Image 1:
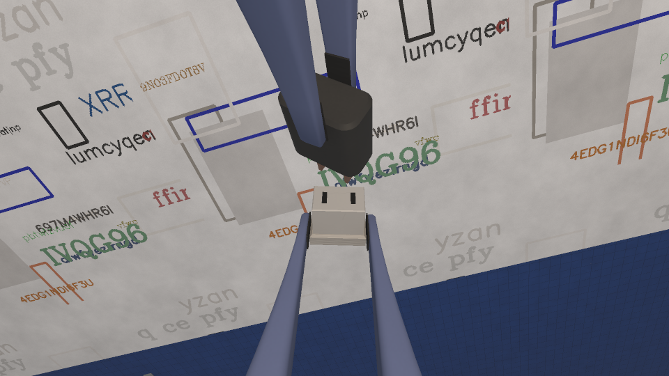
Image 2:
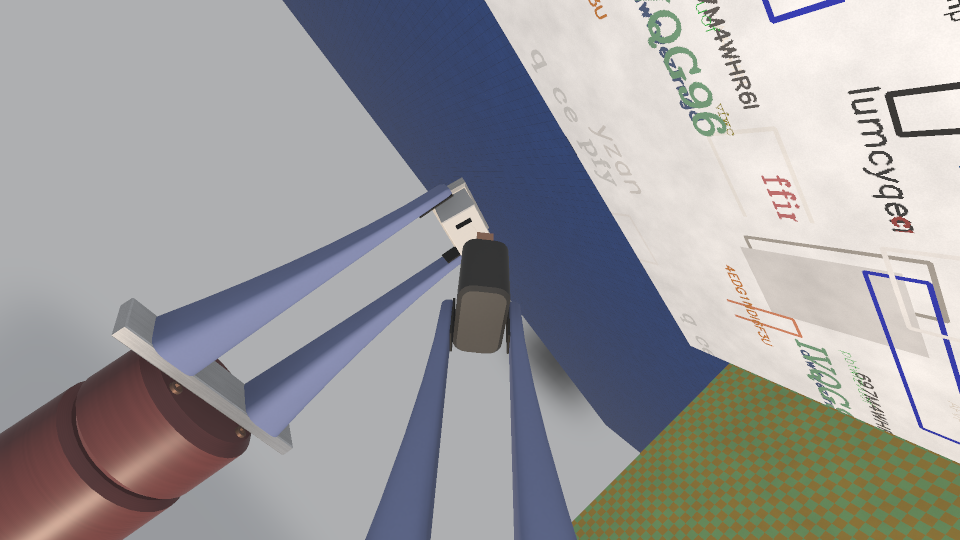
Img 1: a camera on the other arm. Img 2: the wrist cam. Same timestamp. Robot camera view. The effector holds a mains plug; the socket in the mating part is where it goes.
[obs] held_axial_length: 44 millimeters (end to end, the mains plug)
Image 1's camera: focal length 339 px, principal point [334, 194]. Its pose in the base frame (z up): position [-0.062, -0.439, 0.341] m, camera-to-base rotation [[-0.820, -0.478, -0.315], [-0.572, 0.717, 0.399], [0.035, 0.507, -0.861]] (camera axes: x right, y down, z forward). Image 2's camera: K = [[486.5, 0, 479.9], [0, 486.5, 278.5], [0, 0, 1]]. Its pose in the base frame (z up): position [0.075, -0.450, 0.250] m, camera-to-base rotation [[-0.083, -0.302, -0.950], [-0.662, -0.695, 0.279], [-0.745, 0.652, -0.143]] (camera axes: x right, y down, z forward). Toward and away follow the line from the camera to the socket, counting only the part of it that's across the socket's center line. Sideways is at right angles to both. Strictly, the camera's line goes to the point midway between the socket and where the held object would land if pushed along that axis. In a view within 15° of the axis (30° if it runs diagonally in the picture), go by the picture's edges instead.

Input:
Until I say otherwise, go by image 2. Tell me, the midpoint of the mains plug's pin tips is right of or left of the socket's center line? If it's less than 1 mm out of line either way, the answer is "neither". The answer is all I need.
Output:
Right
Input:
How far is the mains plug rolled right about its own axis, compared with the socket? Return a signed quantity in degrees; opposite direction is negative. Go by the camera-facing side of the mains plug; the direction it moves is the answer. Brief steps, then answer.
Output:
Across its tip, its midline runs from [475, 246] to [491, 248]
Matched to the socket, that would run from [475, 250] to [490, 244]
So it's rolled about 31° right
Final answer: 31
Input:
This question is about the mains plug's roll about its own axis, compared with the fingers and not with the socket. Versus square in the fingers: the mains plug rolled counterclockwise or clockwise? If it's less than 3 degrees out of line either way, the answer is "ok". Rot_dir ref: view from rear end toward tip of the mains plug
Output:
Clockwise
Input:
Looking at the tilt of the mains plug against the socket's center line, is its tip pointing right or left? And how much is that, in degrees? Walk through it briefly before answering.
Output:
Tip at [483, 247]
30 mm back along its center line: [481, 295]
If it were straight, that would be at [508, 291]
The difference has a component of 25.3 px left
At about 2.91 px/mm, that's 25.3 / 2.91 = 8.7 mm
Its rear end leans asin(8.7 / 30) = 17° that way, so its tip points right
Final answer: 17 degrees right
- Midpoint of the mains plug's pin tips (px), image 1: [337, 171]
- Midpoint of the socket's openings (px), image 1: [338, 197]
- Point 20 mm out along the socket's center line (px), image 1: [339, 163]
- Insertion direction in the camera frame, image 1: [-0.01, 0.70, 0.72]
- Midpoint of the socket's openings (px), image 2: [470, 235]
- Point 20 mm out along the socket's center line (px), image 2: [483, 260]
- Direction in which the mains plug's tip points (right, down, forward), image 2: [0.02, -0.60, 0.80]
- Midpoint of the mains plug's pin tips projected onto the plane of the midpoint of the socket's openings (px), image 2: [473, 230]
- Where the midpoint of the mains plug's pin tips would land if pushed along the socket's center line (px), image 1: [336, 194]
